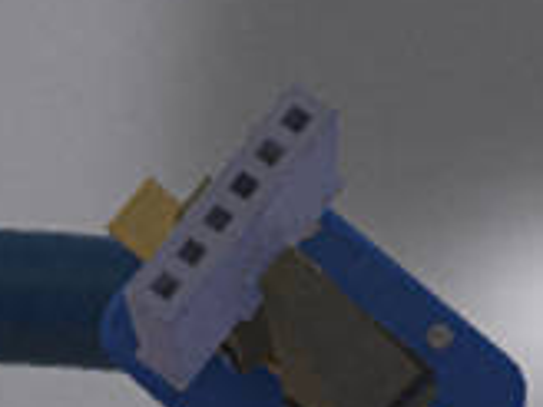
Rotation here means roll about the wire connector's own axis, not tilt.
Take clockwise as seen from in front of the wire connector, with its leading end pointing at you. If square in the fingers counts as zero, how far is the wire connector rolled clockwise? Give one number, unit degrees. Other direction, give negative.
-5
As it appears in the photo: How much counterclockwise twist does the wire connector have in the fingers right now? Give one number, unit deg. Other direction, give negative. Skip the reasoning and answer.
+5
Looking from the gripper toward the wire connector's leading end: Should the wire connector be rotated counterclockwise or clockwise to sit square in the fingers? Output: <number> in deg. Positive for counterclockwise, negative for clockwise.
+5
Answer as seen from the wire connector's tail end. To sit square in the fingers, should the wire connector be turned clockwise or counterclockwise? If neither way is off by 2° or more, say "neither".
Counterclockwise
